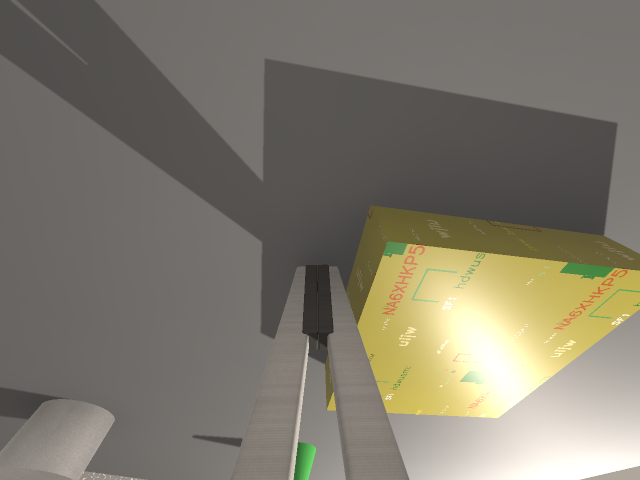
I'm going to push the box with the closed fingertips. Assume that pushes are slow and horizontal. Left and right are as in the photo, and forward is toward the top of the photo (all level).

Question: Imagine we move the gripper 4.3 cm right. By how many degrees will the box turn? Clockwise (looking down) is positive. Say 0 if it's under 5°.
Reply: 15

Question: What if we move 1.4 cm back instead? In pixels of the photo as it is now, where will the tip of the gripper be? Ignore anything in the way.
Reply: (317, 292)
